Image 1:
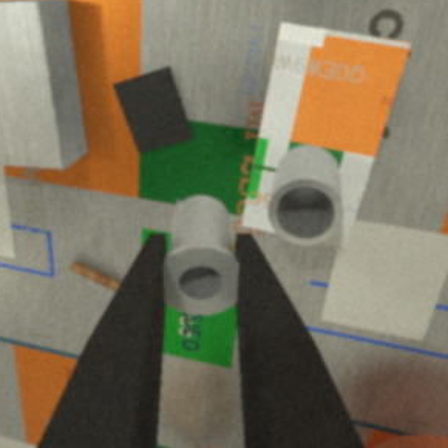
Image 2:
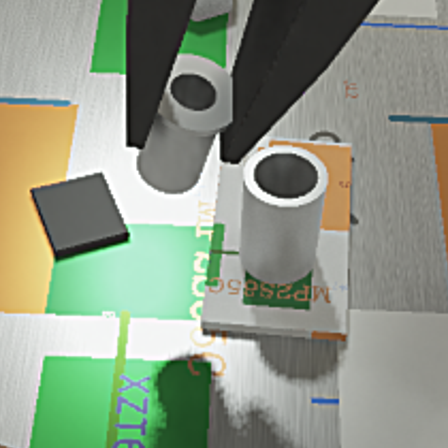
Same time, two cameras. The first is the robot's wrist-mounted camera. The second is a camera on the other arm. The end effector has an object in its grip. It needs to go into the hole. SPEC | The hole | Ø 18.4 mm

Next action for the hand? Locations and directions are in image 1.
Swing the object's rear end 14 degrees left and 5 degrees toward the camera, pivoting on its tip. Shift the object 32 mm right and 9 mm toward the camera. Then push it straight in.
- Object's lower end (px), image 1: (200, 218)
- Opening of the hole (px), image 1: (305, 213)
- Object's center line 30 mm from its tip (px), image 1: (200, 282)
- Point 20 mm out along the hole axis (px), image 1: (303, 244)
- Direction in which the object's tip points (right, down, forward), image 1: [0.00, -0.54, 0.84]
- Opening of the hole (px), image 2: (285, 175)
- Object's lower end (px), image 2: (168, 167)
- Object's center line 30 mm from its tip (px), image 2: (193, 92)
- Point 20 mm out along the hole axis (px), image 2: (291, 120)
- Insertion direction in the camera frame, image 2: [-0.04, 0.56, 0.82]
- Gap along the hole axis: 6 mm
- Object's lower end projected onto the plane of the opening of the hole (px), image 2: (168, 183)
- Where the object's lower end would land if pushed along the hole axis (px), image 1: (204, 210)
